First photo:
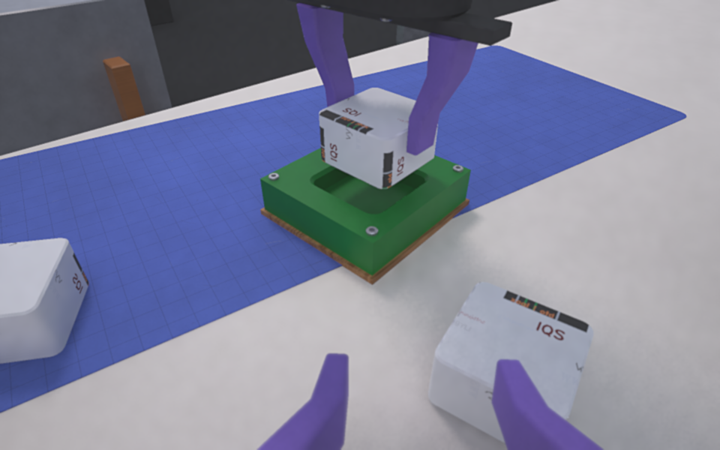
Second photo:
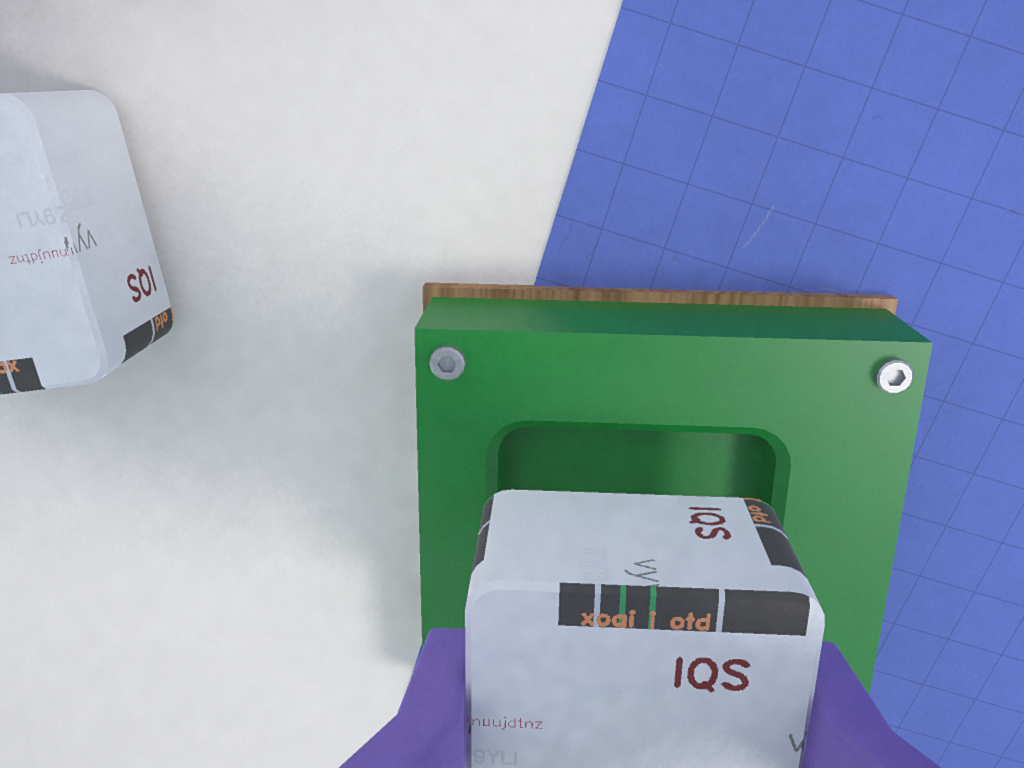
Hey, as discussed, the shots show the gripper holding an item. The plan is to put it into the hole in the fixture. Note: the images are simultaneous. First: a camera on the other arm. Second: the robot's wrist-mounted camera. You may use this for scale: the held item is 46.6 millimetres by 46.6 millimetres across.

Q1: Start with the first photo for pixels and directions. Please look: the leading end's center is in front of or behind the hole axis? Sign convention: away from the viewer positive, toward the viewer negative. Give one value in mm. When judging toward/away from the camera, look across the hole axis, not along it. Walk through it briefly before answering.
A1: The first photo: leading end at (377, 158), hole at (369, 178)
The second photo: leading end at (621, 617), hole at (630, 559)
Let g be the gap along the axis, d the offset away from the first photo's camera, and s the offset to the right in the first photo
s ≈ 4.3 mm
In the first photo it looks 11.0 mm out along the axis: 0.84 g + 0.54 d - 0.01 s = 11.0
In the second photo it looks -2.8 mm across the axis (right is positive): 0.48 d - 0.87 s = -2.8
Solving: g = 11.9 mm, d = 2.0 mm
=> 2.0
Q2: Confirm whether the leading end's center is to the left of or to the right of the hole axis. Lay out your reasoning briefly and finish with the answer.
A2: Leading end at (377, 158), hole at (369, 178)
Gap along the axis ≈ 11.8 mm
Pushed straight in, it lands at (377, 176)
Its miss has a component of 7.6 px to the right
Scale that way ≈ 1.78 px/mm
Offset = 7.6 / 1.78 = 4.3 mm
=> right
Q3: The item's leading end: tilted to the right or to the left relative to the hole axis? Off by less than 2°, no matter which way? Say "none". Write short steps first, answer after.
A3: Leading end at (377, 158)
20 mm back along its center line: (379, 124)
If it were straight, that would be at (379, 124)
The difference has a component of 0.0 px to the left
At about 1.92 px/mm, that's 0.0 / 1.92 = 0.0 mm
Its rear end leans asin(0.0 / 20) = 0° that way
=> none
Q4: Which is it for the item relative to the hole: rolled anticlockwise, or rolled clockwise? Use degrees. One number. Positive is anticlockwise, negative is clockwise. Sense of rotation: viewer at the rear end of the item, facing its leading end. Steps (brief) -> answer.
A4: Across its leading end, its midline runs from (347, 145) to (410, 172)
Matched to the hole, that would run from (347, 145) to (410, 172)
So it's rolled about 0°
=> 0
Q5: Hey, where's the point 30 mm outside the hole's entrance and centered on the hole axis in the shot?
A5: (370, 129)
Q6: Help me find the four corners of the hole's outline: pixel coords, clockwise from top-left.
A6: (309, 180), (365, 148), (429, 176), (374, 214)
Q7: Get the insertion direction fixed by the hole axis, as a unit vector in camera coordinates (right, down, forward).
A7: [-0.01, 0.78, 0.62]
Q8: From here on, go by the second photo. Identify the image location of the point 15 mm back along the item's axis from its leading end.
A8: (628, 675)
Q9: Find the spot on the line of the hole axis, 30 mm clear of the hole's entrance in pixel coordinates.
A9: (645, 666)
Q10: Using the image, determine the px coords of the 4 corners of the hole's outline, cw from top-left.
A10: (497, 430), (782, 439), (752, 677), (495, 665)
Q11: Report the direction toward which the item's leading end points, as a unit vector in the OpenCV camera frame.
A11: [0.05, -0.33, 0.94]
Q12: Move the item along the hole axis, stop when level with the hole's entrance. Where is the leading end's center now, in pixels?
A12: (617, 579)
